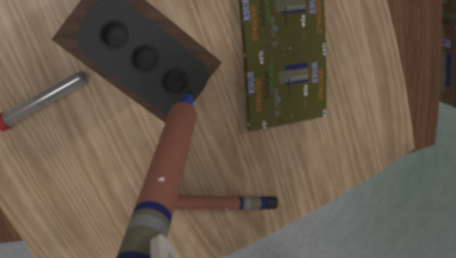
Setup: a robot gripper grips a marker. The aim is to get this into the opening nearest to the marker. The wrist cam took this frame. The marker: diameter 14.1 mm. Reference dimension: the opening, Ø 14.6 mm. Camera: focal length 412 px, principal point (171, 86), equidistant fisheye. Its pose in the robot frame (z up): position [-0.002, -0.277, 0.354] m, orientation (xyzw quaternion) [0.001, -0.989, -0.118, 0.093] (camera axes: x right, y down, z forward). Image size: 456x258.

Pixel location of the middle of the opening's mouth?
(174, 82)
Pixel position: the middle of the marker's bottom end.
(190, 91)
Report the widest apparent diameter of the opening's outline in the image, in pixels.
25
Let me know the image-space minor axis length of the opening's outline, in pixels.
23
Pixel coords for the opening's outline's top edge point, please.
(174, 70)
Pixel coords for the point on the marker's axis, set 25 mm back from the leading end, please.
(183, 113)
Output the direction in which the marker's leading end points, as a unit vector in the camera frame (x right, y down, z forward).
[0.17, -0.44, 0.88]
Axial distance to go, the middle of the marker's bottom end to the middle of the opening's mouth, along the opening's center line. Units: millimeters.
17.0 mm
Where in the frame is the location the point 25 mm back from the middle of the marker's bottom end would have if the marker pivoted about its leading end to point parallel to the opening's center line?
(201, 103)
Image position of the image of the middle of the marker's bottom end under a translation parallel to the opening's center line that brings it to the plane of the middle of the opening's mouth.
(183, 84)
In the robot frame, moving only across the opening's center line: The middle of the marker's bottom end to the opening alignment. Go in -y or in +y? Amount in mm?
1.5 mm -y
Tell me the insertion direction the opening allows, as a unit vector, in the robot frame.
[0.00, 0.00, -1.00]
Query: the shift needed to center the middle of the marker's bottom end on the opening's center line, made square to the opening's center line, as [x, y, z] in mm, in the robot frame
[5.3, -1.5, 0.0]
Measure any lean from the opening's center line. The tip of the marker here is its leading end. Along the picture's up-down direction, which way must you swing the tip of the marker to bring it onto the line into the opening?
Downward
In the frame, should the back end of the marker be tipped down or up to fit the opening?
up
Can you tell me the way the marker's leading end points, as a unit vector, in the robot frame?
[-0.34, -0.23, -0.91]
